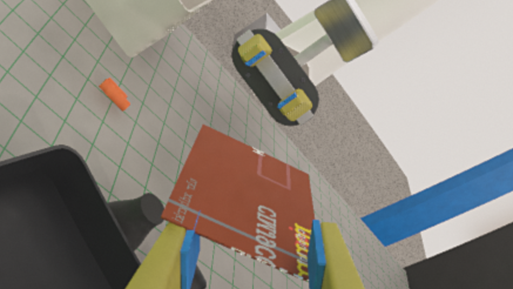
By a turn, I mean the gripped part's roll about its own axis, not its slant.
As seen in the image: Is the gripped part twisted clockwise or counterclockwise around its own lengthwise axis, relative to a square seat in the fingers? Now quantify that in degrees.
22.1 degrees clockwise
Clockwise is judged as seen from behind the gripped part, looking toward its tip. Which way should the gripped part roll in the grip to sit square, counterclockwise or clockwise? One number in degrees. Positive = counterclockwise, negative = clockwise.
22.1
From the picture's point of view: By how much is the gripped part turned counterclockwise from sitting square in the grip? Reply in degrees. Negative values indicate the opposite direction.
-22.1
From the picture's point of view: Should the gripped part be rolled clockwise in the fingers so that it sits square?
No
